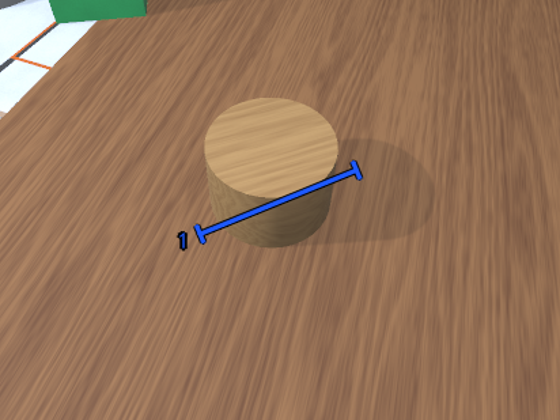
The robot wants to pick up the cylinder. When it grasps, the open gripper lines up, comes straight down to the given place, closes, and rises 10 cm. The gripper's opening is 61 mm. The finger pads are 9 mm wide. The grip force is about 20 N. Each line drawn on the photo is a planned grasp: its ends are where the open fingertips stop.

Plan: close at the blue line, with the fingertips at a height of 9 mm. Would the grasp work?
Yes
